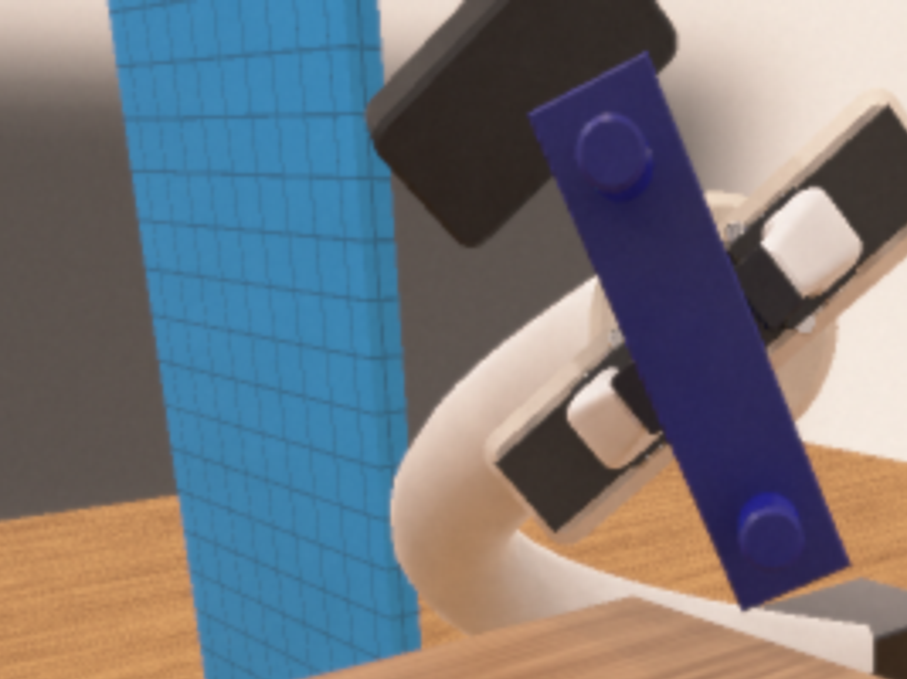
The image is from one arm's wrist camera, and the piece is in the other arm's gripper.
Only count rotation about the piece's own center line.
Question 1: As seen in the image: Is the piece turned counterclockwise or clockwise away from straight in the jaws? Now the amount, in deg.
clockwise, 16 degrees

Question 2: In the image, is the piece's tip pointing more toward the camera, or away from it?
toward

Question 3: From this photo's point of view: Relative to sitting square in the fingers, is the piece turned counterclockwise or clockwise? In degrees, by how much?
clockwise, 16 degrees
